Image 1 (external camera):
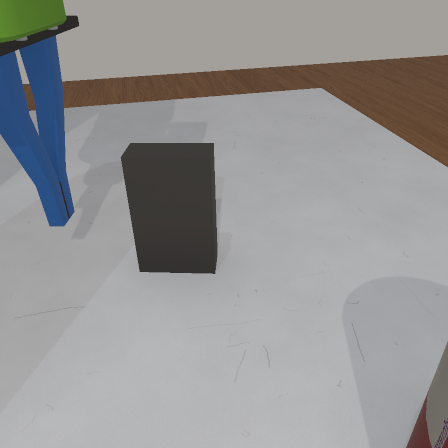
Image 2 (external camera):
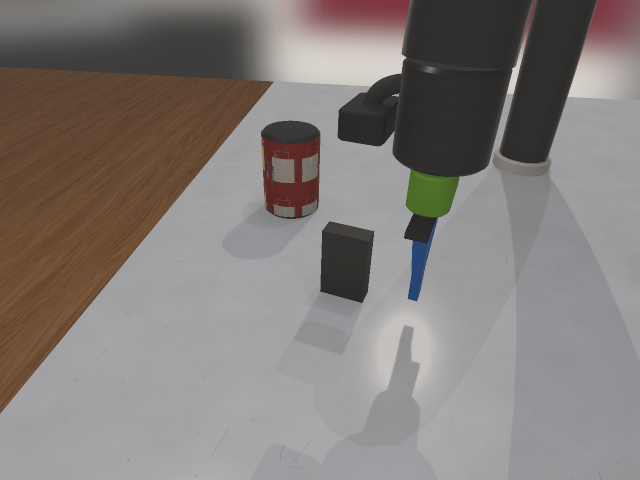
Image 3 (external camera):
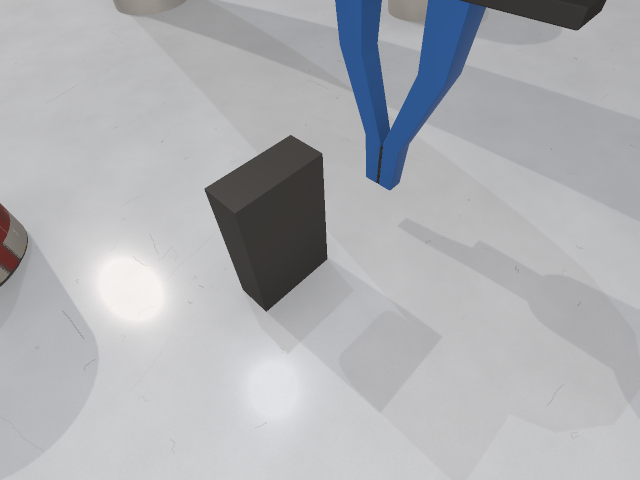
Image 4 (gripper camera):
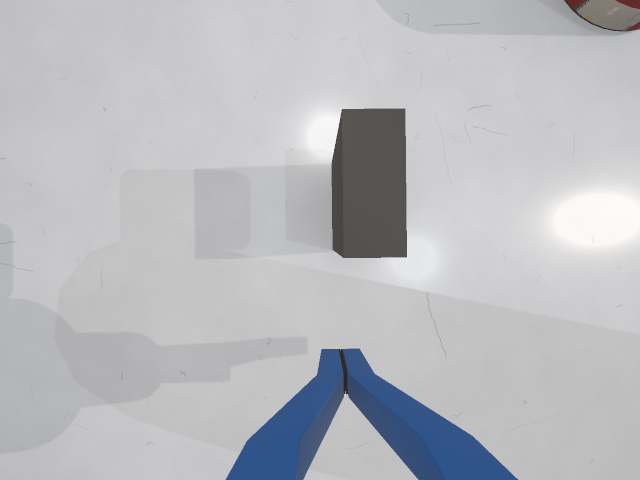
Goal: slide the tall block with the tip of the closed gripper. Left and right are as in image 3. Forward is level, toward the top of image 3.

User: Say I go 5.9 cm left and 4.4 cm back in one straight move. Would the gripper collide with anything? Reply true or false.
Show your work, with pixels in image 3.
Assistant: Path of the gripper's tip: (382, 179) to (273, 242)
Height above the table: 2.6 cm to 2.6 cm
After 4.4 cm, a finger hits the tall block at (293, 136).
Answer: true
